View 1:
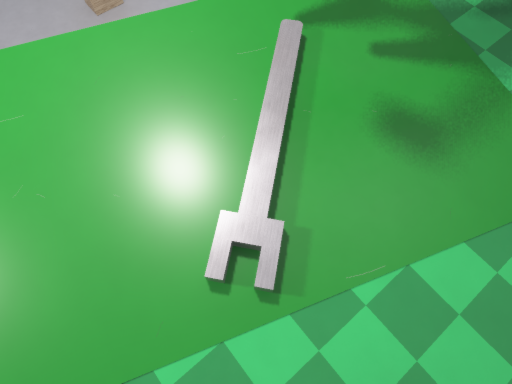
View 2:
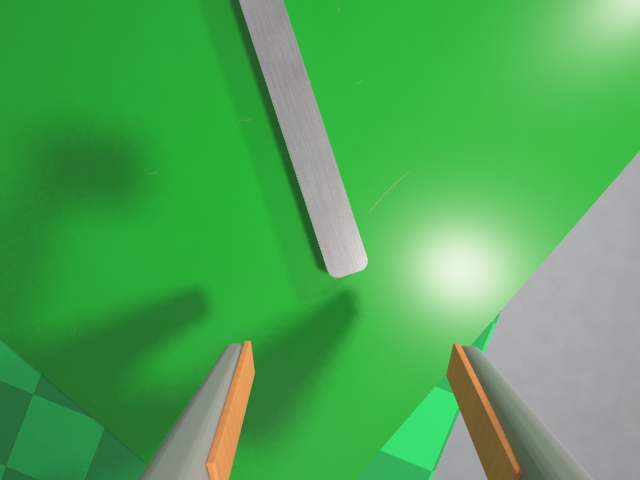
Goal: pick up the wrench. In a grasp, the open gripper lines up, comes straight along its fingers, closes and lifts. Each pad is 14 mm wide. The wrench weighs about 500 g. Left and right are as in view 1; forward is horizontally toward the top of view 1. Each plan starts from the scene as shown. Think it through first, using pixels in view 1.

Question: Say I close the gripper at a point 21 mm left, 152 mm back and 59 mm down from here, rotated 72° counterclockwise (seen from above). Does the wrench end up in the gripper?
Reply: Open fingertips: [258, 178] and [317, 130]
Their height above the table: 4 mm
Way in: a finger hits the wrench at [249, 165].
Answer: No.

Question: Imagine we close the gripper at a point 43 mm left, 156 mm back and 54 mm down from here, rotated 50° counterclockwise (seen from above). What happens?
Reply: Open fingertips: [221, 166] and [299, 140]
Their height above the table: 9 mm
Way in: clear.
The fingers overlap it by 6 mm from their tips.
They meet a corner or a slope.
That's too steep for friction to hold.
Answer: It slips out of the fingers as they lift.

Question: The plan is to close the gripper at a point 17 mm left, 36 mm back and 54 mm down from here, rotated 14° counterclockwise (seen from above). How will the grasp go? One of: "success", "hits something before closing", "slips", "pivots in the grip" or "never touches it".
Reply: Open fingertips: [255, 30] and [324, 44]
Their height above the table: 9 mm
Way in: clear.
The fingers overlap it by 6 mm from their tips.
Width at the pads: 20 mm
Once gripped, the pads press on it about 10° from head-on.
Weight: about 500 g
Center of mass: [267, 143]
That's more twist than the pads can resist.
Answer: pivots in the grip

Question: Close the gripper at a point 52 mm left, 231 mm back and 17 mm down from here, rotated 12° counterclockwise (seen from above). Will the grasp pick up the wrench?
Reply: Open fingertips: [193, 218] and [301, 251]
Their height above the table: 46 mm
Way in: clear.
Between the pads: nothing. They close 35 mm short of it.
Answer: No.
